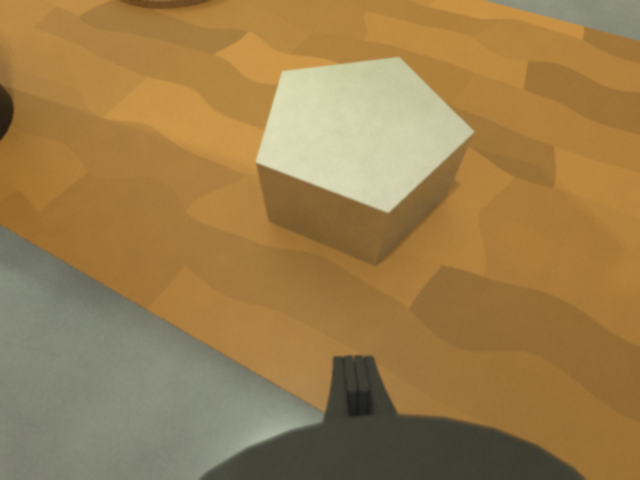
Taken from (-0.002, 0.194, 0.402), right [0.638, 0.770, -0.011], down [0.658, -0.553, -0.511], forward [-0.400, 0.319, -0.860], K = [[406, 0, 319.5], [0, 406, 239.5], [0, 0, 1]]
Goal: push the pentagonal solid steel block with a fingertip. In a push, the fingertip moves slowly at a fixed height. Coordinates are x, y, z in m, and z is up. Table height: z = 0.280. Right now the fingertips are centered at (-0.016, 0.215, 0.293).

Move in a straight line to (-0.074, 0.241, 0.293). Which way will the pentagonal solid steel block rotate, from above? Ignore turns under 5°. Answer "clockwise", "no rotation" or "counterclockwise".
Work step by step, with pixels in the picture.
The push goes from (353, 376) to (295, 190).
In the picture, it goes mostly up.
The center of mass is at (356, 156). Projected to the push's height, it's at (355, 162).
The push's line passes left of the center of mass.
Pushing up, left of the center of mass, turns it clockwise.
Answer: clockwise
